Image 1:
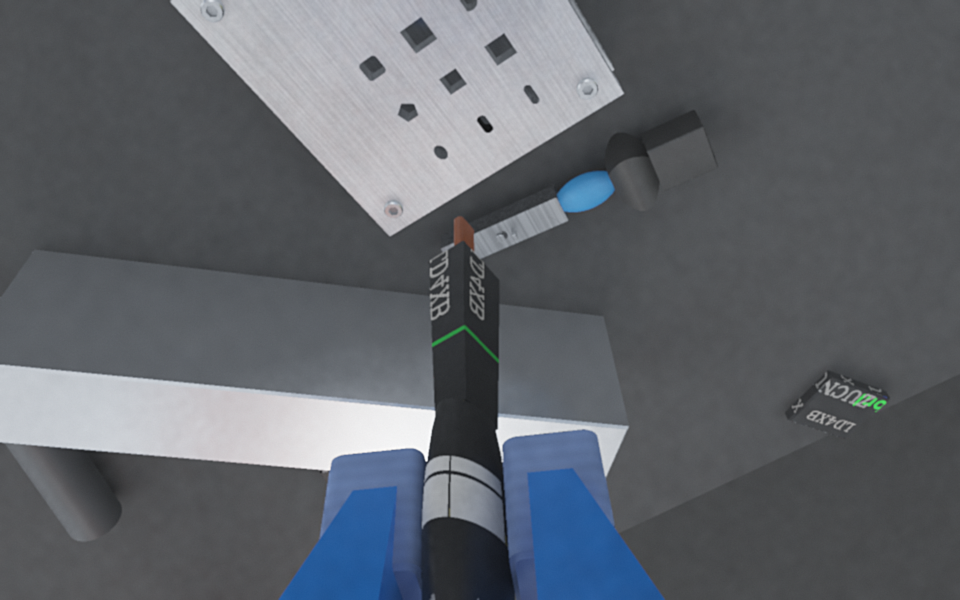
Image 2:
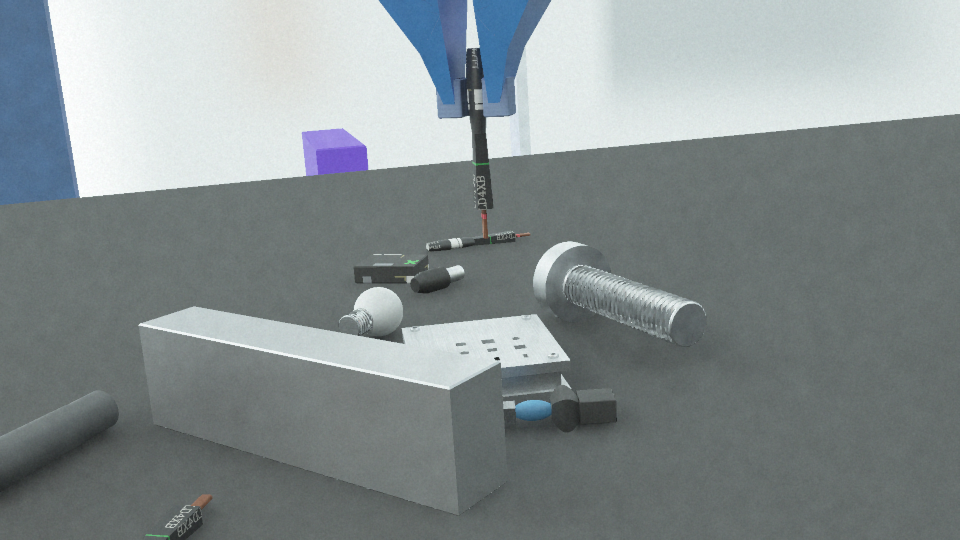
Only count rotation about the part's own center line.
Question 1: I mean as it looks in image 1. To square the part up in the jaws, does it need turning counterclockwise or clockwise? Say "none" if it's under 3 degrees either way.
Clockwise
